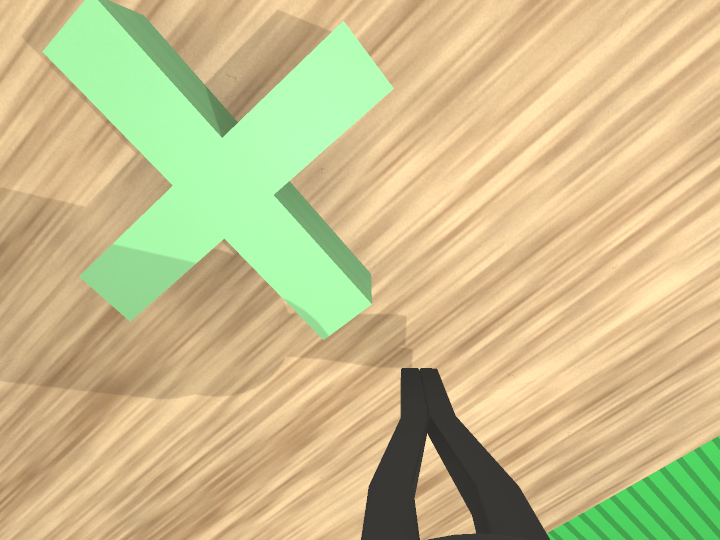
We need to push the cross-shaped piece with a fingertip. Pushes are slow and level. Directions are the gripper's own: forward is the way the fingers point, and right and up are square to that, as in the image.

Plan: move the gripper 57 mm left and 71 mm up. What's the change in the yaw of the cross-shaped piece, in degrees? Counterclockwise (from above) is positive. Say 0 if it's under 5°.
0

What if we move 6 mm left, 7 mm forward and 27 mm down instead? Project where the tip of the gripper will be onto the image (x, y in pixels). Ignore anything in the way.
(400, 418)

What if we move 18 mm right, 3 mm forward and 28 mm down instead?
(456, 428)

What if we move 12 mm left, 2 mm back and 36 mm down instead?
(388, 450)

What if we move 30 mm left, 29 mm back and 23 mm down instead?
(342, 478)

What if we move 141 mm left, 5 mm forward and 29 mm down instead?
(100, 423)
